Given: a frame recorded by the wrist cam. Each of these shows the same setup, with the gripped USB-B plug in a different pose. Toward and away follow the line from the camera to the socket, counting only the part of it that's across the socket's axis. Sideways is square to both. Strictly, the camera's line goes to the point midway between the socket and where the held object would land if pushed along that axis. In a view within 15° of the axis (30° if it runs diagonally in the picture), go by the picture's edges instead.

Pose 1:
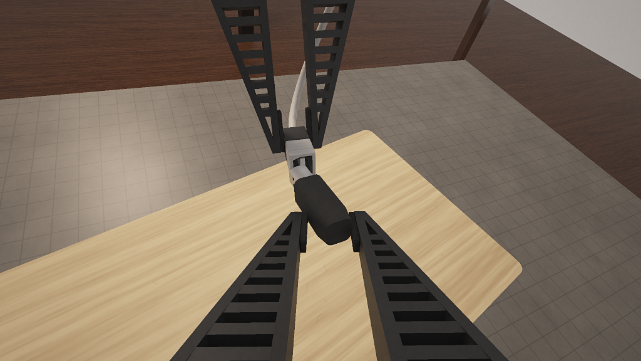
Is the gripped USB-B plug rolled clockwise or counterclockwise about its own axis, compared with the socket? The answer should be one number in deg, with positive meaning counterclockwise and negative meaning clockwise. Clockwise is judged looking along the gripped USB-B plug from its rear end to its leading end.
0
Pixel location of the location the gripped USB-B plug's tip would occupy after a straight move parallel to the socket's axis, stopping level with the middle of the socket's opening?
[295, 169]
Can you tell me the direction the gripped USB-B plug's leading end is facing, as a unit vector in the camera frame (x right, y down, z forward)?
[-0.41, -0.52, 0.75]
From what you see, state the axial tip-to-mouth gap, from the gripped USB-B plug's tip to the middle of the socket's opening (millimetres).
3.7 mm

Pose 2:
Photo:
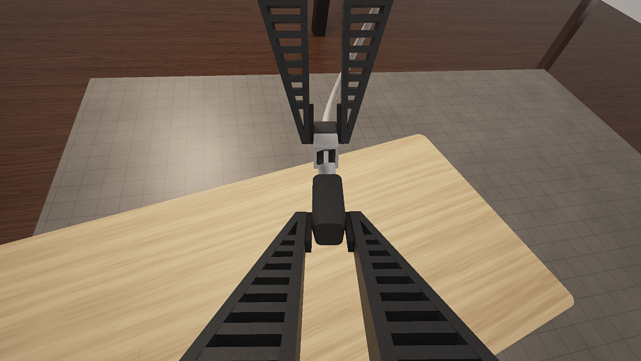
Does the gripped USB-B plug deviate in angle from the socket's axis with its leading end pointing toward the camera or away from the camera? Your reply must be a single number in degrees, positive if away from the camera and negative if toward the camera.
0
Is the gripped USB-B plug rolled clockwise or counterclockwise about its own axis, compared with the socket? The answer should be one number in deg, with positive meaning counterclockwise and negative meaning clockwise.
0
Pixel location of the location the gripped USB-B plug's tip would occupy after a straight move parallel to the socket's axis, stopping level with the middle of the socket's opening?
[326, 158]
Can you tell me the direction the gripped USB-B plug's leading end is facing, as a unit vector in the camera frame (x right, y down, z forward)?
[-0.01, -0.58, 0.82]
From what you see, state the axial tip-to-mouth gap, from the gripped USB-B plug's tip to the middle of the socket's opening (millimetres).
10.3 mm

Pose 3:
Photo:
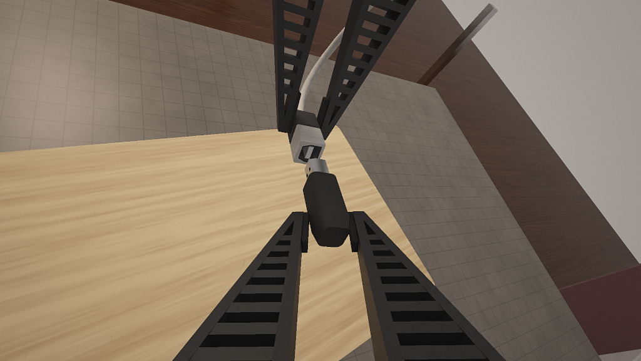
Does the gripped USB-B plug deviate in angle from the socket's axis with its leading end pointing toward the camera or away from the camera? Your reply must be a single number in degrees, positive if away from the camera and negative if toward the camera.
0
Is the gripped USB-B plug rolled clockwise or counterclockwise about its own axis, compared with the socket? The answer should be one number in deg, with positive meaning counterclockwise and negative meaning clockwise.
-1
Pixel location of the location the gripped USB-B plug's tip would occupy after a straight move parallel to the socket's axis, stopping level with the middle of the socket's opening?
[312, 157]
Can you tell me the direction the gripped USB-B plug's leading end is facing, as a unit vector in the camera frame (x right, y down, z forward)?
[-0.18, -0.65, 0.73]
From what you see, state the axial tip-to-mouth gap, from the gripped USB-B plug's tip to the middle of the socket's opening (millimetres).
5.5 mm

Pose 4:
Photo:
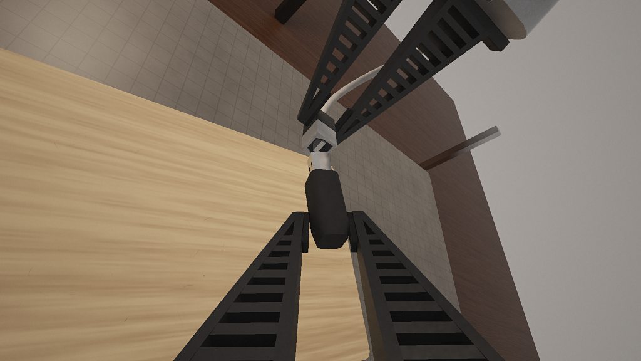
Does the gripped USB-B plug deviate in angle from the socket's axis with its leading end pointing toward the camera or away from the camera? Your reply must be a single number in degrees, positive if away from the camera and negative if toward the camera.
-16
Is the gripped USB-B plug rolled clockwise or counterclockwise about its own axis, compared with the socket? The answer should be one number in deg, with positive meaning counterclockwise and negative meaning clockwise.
22
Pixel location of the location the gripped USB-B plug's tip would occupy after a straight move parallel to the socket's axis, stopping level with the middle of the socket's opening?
[317, 143]
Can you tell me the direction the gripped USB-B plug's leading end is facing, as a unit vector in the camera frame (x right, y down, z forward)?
[-0.14, -0.77, 0.62]
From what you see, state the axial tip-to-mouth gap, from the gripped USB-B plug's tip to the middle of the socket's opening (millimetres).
12.3 mm

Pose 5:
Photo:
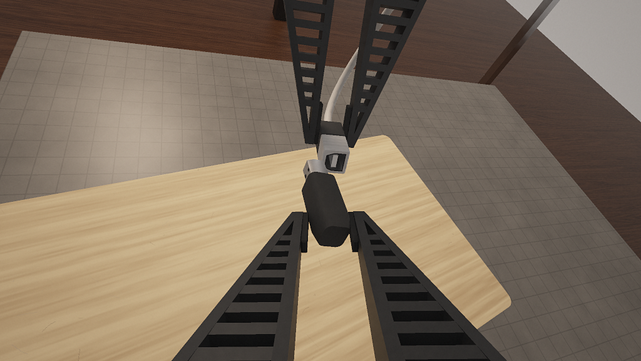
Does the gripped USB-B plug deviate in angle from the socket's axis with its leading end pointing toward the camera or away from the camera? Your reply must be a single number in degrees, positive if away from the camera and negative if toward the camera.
-4
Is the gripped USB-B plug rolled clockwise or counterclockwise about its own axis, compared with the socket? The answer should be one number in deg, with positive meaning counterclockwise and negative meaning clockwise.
-12
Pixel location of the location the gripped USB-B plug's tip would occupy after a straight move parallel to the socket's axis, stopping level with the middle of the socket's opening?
[312, 163]
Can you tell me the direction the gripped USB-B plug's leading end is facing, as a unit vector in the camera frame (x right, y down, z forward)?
[-0.20, -0.64, 0.74]
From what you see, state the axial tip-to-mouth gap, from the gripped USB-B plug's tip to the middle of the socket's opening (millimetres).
2.1 mm

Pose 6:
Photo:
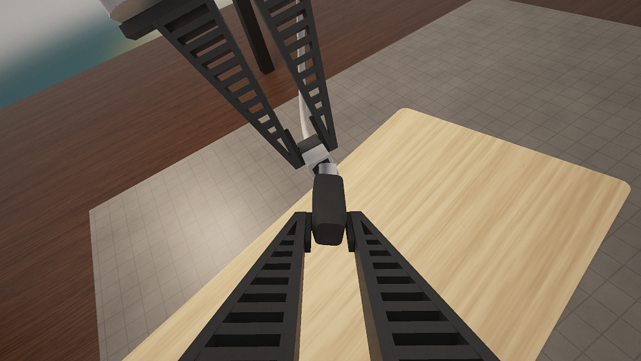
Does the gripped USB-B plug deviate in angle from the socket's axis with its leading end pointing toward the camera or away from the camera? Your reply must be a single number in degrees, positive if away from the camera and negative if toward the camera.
0
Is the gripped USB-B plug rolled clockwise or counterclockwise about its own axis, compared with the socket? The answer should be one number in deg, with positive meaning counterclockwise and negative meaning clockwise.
-31
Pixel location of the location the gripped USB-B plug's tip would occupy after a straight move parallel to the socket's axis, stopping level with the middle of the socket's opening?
[324, 165]
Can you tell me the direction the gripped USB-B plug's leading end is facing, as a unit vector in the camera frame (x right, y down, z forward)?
[-0.01, -0.58, 0.82]
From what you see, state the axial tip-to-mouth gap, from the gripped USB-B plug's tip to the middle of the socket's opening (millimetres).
4.8 mm

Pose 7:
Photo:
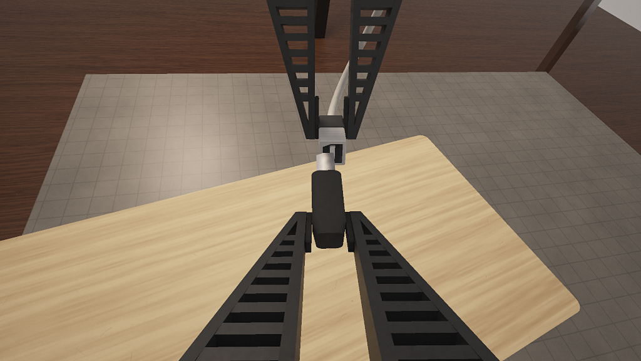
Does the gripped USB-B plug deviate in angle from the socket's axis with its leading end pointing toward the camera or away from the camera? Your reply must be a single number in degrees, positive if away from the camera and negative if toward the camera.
-14
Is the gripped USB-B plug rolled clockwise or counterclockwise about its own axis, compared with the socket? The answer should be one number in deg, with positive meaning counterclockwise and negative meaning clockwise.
1
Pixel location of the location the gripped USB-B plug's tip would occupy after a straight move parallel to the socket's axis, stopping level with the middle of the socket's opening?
[324, 154]
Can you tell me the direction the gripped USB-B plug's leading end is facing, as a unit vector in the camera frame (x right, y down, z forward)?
[-0.03, -0.75, 0.66]
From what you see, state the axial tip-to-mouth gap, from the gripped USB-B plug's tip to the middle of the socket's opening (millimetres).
4.1 mm

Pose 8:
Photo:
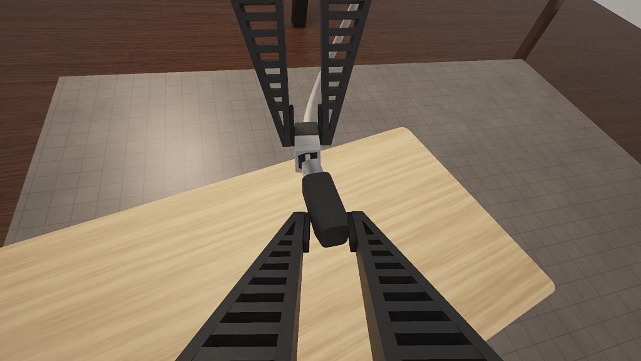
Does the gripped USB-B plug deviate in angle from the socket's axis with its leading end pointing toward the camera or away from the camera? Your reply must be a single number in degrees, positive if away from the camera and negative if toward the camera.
-5
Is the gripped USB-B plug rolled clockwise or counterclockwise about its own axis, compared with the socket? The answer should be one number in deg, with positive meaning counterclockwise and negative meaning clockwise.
0
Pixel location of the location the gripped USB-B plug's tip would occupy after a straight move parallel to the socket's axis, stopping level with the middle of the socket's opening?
[309, 158]
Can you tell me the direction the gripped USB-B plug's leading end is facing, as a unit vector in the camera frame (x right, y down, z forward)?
[-0.24, -0.64, 0.73]
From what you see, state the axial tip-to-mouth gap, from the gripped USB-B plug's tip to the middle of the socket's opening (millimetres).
6.2 mm
